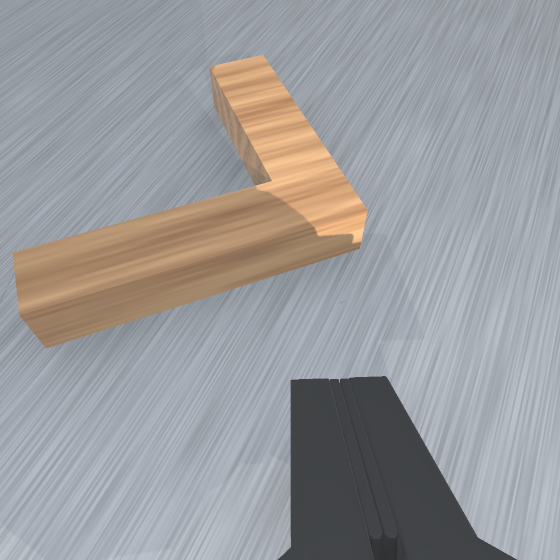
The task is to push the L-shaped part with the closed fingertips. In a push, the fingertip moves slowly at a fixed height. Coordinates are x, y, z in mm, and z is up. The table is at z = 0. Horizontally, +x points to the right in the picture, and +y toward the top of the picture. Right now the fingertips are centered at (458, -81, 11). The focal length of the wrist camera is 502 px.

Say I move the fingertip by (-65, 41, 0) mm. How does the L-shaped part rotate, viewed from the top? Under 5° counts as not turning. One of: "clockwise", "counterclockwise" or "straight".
clockwise

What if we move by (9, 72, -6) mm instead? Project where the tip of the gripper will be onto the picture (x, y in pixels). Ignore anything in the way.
(349, 196)

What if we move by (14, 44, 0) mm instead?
(381, 259)
